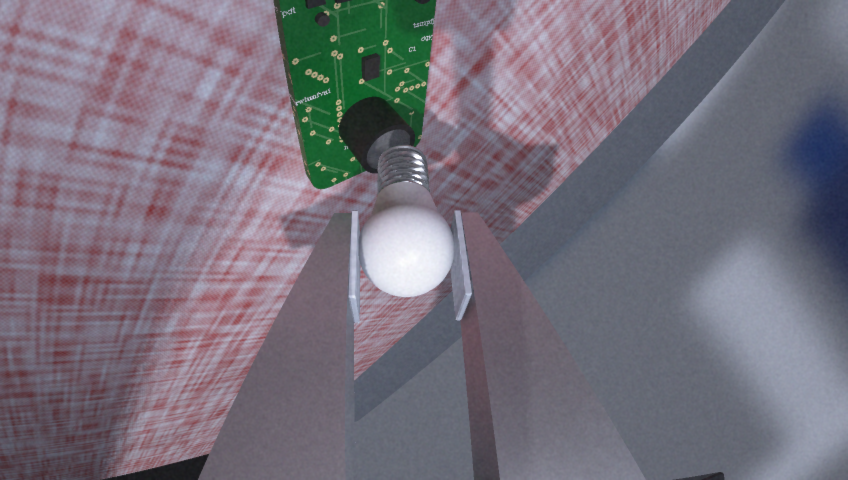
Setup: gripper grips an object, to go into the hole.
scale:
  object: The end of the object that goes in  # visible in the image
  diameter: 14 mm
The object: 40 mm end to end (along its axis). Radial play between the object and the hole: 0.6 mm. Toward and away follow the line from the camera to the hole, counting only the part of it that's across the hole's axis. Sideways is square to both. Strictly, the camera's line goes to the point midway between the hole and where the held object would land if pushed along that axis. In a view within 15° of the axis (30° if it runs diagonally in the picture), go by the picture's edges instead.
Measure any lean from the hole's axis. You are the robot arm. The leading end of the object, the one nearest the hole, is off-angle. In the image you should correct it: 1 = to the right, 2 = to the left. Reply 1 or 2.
2

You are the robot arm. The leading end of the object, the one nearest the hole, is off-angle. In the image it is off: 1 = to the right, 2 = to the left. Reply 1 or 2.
1

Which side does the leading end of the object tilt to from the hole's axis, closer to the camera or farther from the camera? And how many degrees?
farther, 17°

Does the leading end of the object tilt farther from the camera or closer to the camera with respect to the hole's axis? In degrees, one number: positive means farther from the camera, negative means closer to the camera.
17

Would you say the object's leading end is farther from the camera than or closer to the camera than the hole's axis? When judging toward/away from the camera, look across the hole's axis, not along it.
closer

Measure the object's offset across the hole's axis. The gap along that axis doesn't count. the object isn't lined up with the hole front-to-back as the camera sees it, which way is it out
forward, toward the camera

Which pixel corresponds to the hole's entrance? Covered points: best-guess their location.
(388, 149)

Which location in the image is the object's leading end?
(402, 161)

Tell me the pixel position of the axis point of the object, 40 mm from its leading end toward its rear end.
(408, 290)

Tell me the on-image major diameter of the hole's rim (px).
50 px

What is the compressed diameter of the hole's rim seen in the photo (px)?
30 px

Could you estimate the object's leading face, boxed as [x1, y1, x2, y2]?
[378, 144, 426, 177]

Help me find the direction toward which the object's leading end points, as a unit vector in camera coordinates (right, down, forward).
[-0.06, -0.83, 0.55]

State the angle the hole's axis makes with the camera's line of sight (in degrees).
54°

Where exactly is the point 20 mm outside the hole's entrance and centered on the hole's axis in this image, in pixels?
(426, 195)

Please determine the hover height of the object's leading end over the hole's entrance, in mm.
8.8 mm

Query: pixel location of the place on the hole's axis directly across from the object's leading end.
(404, 168)

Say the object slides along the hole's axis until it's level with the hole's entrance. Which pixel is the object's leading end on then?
(386, 142)

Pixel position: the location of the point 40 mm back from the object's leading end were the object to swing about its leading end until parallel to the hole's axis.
(491, 270)
